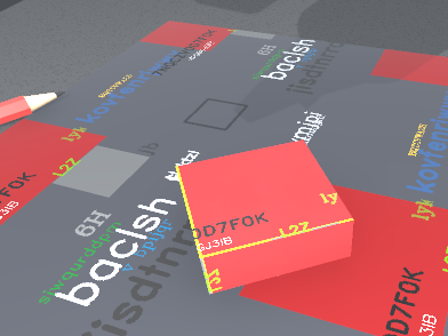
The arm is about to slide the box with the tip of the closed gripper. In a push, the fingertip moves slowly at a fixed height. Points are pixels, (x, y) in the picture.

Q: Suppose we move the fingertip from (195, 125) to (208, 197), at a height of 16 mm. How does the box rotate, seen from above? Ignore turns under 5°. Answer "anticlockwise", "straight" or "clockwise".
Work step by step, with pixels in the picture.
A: In the picture, it goes mostly down.
The center of mass is at (260, 209). Projected to the push's height, it's at (259, 200).
The push's line passes left of the center of mass.
Pushing down, left of the center of mass, turns it counterclockwise.
Answer: anticlockwise
